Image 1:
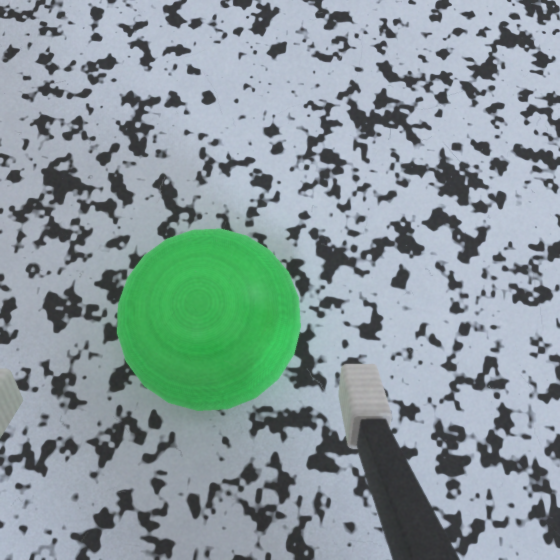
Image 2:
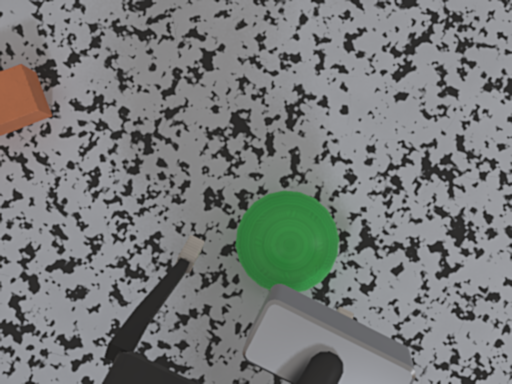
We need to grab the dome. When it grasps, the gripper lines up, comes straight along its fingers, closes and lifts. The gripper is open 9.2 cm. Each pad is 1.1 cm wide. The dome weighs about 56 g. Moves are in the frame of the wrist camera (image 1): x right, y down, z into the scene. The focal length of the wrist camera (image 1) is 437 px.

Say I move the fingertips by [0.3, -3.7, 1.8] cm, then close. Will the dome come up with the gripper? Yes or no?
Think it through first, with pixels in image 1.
Open fingertips: [61, 258] and [342, 256]
Their height above the table: 3.5 cm
Way in: clear.
The fingers overlap it by 0.5 cm from their tips.
They meet a corner or a slope.
That's too steep for friction to hold.
Answer: No

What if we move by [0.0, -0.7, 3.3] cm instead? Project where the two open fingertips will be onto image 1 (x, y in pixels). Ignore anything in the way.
[73, 344] and [327, 341]

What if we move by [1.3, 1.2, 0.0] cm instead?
[64, 426] and [385, 421]

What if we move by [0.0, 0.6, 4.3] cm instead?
[84, 373] and [324, 370]

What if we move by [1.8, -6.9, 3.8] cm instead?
[126, 174] and [372, 174]

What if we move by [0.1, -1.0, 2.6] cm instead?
[66, 338] and [333, 335]

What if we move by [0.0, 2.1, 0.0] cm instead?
[17, 459] and [339, 453]

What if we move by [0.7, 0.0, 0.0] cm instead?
[41, 384] and [362, 380]

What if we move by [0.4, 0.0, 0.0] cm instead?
[31, 385] and [352, 381]
